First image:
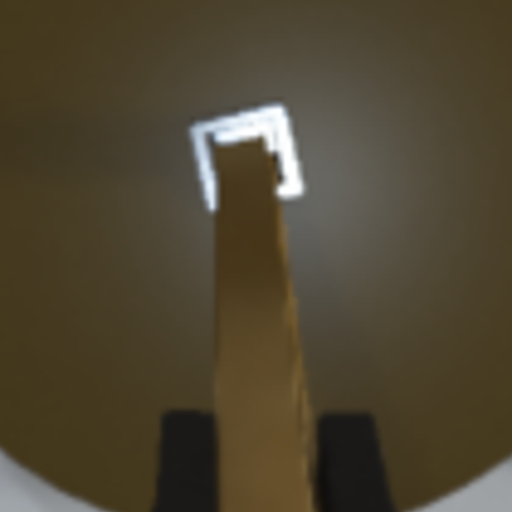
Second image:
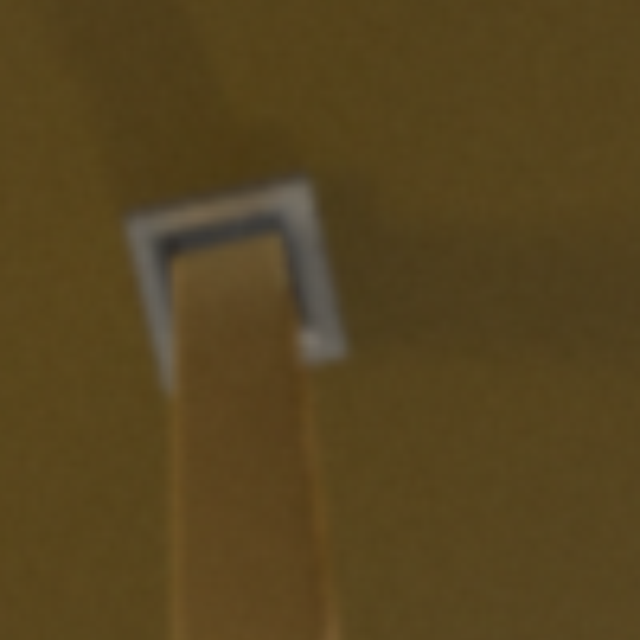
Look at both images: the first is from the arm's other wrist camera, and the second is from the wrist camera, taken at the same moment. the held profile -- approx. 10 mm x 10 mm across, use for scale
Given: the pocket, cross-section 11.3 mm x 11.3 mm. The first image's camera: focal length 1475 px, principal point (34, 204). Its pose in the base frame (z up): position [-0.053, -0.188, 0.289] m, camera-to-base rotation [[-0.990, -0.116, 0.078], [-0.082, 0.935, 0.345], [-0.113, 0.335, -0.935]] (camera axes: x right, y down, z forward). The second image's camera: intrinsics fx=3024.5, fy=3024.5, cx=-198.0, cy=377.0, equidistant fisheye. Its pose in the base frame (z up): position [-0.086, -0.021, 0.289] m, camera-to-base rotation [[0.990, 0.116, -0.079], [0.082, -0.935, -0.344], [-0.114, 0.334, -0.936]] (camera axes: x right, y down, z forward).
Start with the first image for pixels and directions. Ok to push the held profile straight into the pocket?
Yes. It's lined up and straight, so push it straight in.
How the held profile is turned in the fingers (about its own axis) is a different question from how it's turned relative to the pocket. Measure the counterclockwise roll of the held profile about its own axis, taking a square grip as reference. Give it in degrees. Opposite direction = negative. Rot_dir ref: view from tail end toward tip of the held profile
12.0
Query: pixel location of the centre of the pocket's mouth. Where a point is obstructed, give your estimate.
(245, 159)
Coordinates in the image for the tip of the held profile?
(246, 162)
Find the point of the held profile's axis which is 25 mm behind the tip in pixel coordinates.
(249, 208)
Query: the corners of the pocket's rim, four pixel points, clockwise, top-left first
(208, 137), (269, 123), (282, 181), (222, 193)
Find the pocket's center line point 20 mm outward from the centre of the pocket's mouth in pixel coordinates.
(248, 194)
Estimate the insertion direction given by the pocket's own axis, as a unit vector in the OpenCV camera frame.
[0.11, -0.34, 0.94]
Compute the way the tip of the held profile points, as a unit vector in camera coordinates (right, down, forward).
[0.11, -0.34, 0.94]
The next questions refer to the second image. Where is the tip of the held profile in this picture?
(237, 296)
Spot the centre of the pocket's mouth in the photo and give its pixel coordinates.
(237, 288)
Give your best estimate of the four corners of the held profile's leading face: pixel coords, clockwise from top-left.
(171, 256), (279, 232), (302, 335), (195, 358)
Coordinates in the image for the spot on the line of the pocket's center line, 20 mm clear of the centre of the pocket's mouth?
(242, 361)
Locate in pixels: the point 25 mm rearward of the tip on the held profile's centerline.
(243, 389)
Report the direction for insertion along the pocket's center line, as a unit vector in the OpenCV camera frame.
[0.11, -0.33, 0.94]
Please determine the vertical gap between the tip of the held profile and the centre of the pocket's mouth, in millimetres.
2.0 mm
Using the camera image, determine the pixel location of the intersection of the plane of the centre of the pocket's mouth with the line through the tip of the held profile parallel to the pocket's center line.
(237, 289)
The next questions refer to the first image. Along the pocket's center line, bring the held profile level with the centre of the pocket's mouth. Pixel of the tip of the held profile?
(245, 158)
